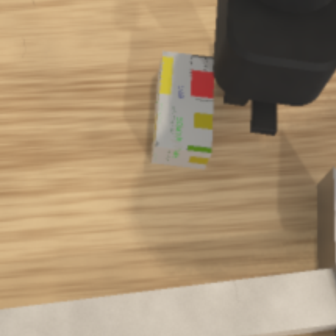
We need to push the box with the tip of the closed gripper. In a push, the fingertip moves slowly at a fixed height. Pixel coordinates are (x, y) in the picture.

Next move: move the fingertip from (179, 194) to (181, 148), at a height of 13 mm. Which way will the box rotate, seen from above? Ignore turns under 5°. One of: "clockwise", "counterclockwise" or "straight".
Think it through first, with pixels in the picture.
In the picture, it goes mostly up.
The center of mass is at (183, 109).
The push's line passes through the center of mass.
Pushing up, through the center of mass, slides it with almost no turn.
Answer: straight
